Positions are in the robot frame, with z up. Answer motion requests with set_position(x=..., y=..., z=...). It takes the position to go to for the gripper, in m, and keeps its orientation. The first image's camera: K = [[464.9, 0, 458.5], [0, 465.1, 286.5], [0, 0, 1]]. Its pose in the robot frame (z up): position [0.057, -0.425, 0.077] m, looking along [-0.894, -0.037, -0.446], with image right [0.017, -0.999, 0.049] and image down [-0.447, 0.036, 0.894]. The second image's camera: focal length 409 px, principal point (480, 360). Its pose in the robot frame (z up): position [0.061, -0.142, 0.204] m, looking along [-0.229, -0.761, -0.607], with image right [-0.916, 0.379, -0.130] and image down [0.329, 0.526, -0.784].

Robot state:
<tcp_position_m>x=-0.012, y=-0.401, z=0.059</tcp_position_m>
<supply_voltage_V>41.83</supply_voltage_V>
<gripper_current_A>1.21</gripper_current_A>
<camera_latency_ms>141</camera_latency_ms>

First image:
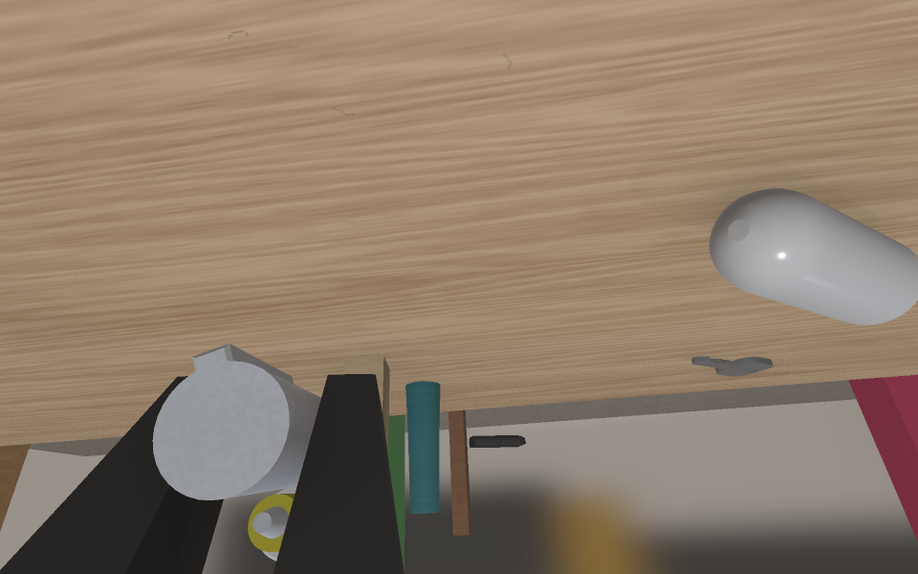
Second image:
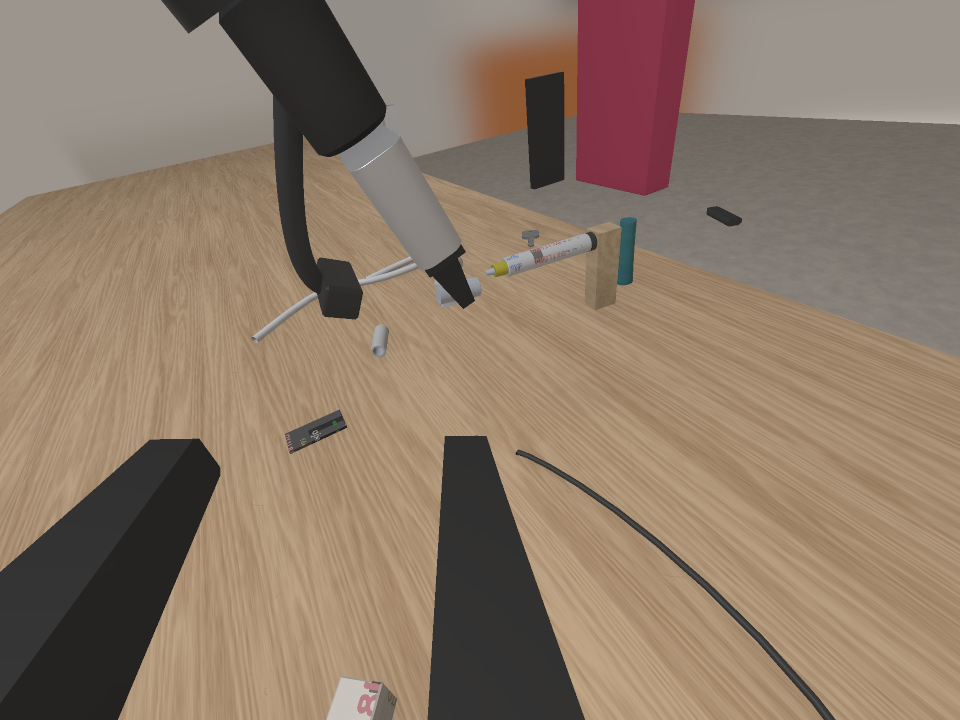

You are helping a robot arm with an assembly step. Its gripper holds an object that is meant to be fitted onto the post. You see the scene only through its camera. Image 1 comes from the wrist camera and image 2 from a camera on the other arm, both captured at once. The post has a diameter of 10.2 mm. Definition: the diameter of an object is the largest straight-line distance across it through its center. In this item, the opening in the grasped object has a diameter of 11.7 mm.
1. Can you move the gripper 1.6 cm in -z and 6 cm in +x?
set_position(x=0.048, y=-0.401, z=0.043)
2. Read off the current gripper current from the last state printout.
1.21 A
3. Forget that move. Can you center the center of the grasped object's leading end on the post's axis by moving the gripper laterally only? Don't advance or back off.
set_position(x=-0.012, y=-0.394, z=0.071)
